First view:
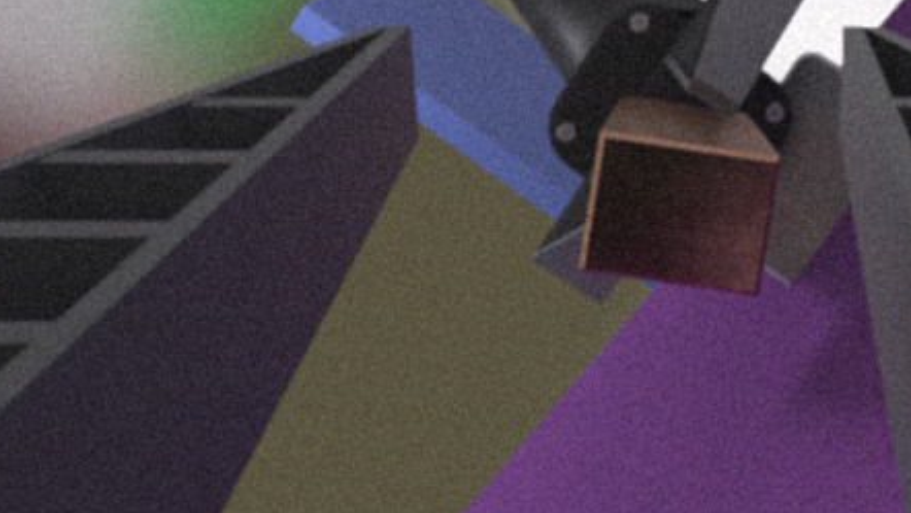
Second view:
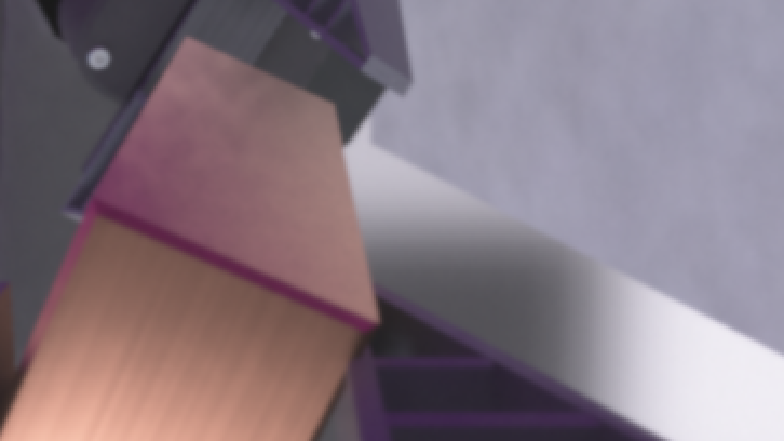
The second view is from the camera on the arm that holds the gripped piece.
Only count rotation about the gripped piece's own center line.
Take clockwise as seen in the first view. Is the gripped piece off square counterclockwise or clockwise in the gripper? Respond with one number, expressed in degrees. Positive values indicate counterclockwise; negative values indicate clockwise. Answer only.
+25
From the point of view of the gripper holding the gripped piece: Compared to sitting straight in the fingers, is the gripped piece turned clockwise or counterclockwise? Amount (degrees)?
Clockwise, 25°
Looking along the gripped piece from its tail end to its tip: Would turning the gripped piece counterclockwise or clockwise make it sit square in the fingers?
Counterclockwise
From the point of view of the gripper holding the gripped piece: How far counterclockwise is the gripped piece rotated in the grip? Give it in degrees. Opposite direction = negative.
-25
